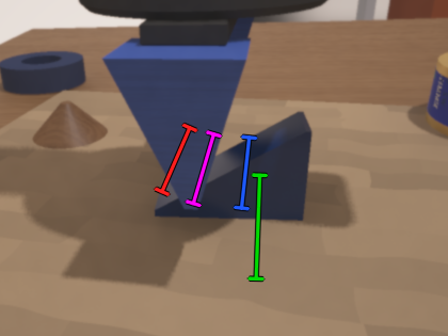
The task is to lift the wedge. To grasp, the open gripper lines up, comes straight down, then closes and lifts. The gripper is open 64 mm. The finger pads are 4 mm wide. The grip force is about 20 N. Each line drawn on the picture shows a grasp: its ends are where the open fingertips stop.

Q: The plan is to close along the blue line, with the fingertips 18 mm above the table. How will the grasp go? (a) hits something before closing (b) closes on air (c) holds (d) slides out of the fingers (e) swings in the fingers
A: c
